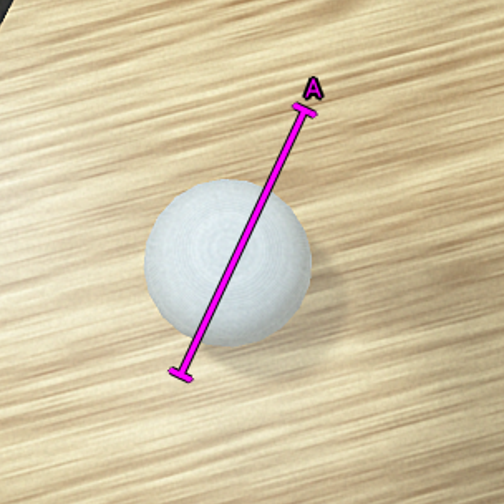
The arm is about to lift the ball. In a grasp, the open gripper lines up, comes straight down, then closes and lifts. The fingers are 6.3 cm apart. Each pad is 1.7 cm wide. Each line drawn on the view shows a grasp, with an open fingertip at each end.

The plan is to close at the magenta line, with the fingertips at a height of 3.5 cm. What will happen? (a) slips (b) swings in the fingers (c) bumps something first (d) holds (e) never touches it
a
